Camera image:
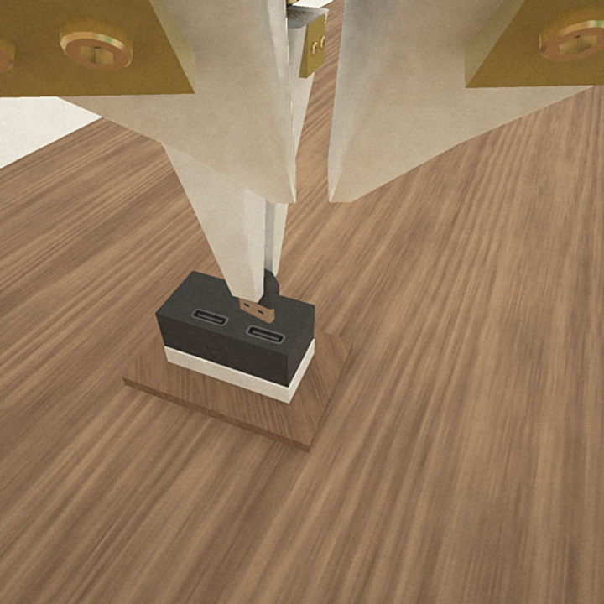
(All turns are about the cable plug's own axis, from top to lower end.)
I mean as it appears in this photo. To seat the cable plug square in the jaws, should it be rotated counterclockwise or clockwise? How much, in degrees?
counterclockwise, 11 deg
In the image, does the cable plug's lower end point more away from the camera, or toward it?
away
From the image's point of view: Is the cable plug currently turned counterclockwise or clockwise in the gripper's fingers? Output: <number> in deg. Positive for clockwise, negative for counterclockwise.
11
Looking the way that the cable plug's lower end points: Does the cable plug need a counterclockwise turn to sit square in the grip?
yes
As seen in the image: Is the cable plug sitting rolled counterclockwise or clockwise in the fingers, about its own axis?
clockwise
